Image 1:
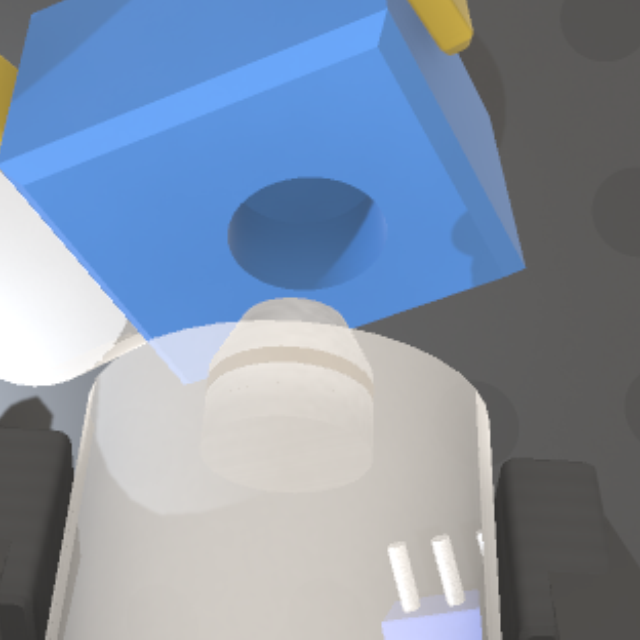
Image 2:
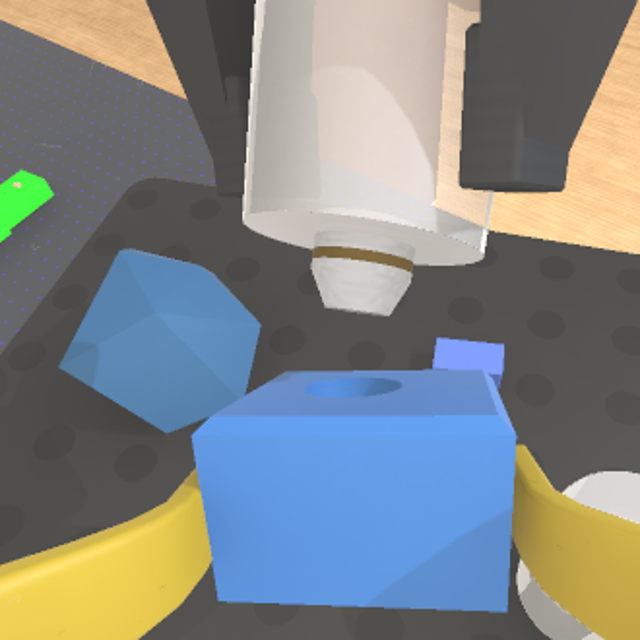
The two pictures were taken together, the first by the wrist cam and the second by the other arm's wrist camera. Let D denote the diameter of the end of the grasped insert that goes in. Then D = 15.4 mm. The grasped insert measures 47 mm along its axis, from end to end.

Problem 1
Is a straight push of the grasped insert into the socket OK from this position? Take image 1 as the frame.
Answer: Not yet. Swing the grasped insert's rear end 5° right and 10° towards the camera, pivoting on its tip. Move the grasped insert 0.002 m right. Then slide it straight in.
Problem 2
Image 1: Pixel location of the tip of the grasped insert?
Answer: x=294, y=325
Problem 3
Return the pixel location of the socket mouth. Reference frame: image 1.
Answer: x=307, y=235
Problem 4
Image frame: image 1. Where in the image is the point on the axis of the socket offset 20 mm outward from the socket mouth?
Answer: x=315, y=394
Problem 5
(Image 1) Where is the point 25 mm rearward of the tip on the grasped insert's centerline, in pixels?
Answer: x=277, y=593
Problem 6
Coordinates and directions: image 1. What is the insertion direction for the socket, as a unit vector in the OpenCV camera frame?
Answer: [-0.04, -0.60, 0.80]
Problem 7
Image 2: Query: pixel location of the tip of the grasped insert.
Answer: x=357, y=311
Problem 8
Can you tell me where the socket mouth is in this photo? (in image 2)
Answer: x=352, y=386
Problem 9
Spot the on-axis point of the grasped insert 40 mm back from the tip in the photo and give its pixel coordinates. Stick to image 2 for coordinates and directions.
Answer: x=391, y=14
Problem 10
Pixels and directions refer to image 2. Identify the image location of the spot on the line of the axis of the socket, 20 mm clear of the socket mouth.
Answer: x=345, y=257
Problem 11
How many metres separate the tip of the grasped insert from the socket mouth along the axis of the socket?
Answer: 0.012 m
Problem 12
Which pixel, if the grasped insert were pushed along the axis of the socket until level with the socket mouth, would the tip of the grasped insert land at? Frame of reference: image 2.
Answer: x=361, y=387
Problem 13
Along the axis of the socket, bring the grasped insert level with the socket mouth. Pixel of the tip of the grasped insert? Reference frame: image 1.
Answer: x=290, y=235
